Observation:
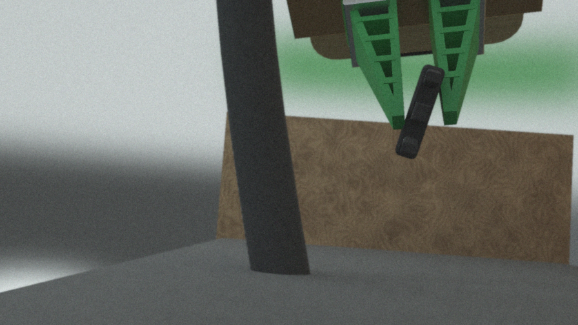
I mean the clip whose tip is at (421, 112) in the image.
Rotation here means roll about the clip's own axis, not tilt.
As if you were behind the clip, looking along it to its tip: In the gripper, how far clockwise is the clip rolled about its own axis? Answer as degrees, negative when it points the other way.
-23
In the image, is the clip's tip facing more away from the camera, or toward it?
toward
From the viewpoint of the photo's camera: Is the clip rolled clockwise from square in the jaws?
yes
